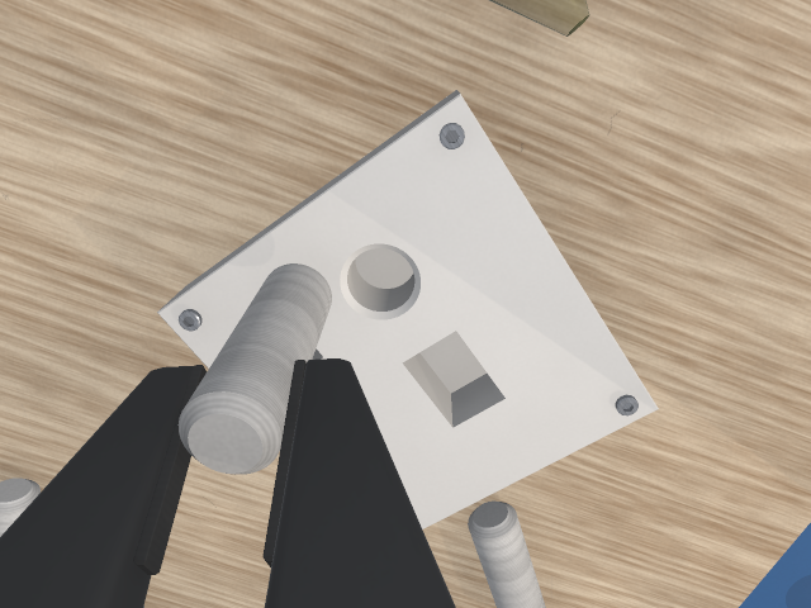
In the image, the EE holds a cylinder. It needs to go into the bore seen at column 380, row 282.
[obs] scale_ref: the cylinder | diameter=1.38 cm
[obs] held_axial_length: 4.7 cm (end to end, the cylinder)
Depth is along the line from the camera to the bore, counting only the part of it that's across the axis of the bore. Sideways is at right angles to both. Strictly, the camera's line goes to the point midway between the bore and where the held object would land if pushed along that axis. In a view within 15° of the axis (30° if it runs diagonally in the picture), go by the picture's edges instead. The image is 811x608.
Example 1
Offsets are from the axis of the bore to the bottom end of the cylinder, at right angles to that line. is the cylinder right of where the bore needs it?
no
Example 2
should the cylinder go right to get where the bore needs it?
yes
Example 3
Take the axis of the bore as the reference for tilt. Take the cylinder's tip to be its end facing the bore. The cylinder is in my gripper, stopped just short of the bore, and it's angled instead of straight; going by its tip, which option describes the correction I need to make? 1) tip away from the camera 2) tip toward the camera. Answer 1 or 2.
1
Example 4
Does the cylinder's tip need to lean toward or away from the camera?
It needs to lean away from the camera.
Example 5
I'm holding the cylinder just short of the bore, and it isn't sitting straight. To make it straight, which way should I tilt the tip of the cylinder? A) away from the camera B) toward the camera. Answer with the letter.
A
